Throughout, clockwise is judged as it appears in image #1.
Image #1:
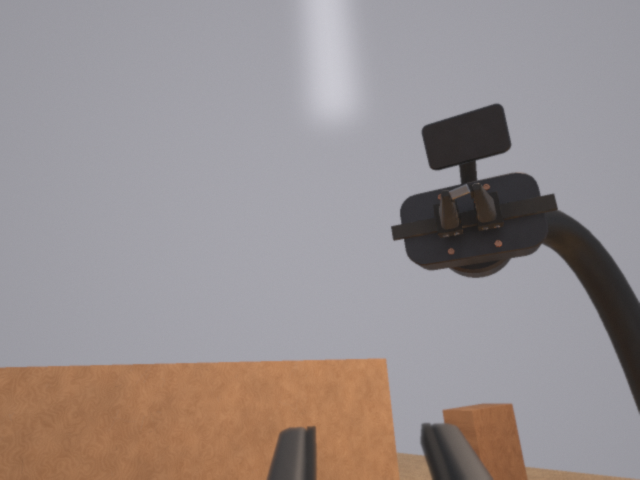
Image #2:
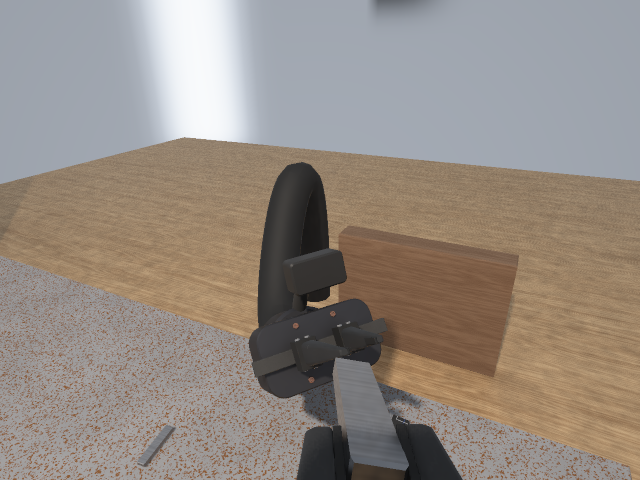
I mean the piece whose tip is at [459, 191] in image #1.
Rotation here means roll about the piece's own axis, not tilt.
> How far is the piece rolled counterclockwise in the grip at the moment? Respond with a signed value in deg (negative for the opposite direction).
11
